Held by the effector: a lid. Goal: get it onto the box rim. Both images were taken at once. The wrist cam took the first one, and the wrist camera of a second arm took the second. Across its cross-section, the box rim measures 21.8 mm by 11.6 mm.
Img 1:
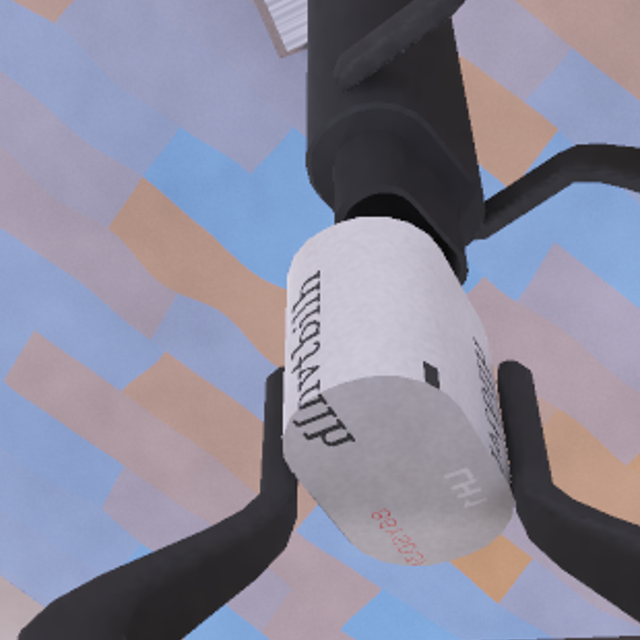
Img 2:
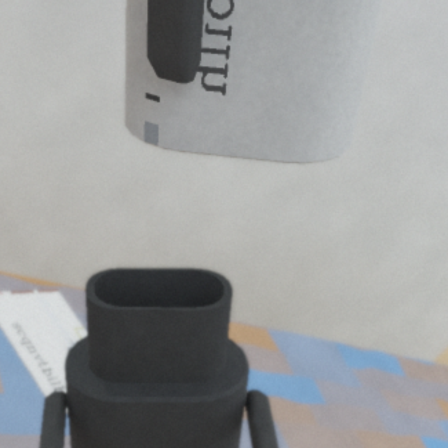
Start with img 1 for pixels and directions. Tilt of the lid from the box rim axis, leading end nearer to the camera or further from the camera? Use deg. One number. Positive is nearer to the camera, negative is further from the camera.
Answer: -1
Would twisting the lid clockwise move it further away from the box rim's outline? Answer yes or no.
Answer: Yes
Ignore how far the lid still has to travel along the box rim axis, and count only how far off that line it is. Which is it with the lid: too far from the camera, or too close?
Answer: Too close to the camera, 9.3 mm.
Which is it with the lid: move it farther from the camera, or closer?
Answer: Move it farther from the camera, 9.3 mm.
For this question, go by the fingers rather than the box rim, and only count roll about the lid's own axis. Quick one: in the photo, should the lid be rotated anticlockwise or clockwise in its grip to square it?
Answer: It should be rotated clockwise in its grip.
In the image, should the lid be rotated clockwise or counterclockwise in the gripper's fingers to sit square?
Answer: clockwise
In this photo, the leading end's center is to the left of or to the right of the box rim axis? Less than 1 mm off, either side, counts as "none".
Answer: Left
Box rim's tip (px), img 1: (403, 248)
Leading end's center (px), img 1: (390, 315)
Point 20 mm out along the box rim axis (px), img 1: (411, 346)
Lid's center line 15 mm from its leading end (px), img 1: (397, 406)
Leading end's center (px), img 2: (237, 129)
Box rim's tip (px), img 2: (159, 288)
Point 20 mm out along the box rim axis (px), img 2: (163, 155)
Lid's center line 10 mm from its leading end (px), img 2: (247, 42)
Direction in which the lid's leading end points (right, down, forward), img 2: [-0.05, 0.74, 0.67]
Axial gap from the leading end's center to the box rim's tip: 24.7 mm
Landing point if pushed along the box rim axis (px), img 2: (222, 299)
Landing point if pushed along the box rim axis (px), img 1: (381, 191)
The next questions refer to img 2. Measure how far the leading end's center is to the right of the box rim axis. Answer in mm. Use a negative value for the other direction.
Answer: 9.3
